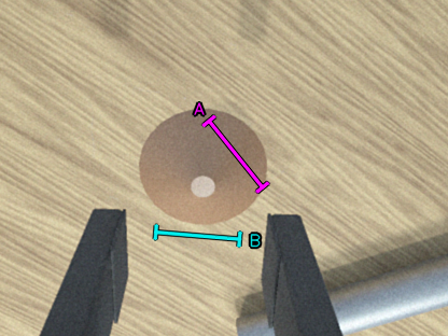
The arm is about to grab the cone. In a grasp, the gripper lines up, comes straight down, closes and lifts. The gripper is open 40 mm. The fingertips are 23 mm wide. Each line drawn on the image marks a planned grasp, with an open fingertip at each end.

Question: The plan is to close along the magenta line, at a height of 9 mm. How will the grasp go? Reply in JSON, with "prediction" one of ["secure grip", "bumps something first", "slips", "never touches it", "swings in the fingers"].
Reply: {"prediction": "slips"}
